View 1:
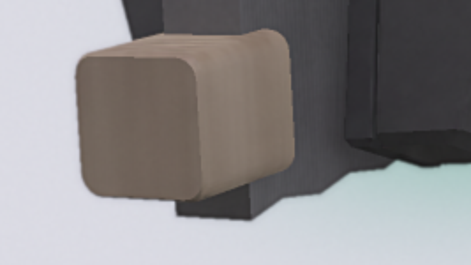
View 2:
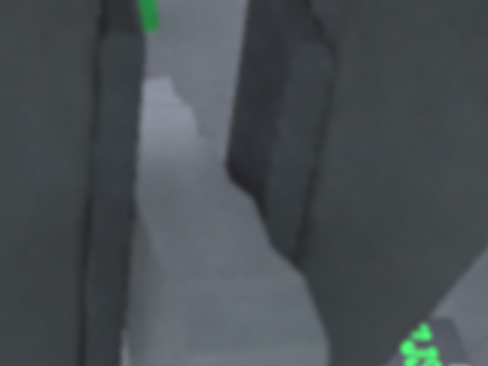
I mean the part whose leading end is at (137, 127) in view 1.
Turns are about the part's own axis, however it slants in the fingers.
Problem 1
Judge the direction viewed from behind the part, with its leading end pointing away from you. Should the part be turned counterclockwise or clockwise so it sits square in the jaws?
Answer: clockwise
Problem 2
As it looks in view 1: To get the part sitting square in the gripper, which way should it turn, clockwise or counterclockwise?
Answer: counterclockwise
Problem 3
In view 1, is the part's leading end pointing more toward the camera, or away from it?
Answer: toward
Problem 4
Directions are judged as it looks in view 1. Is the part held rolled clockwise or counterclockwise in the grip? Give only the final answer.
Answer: clockwise
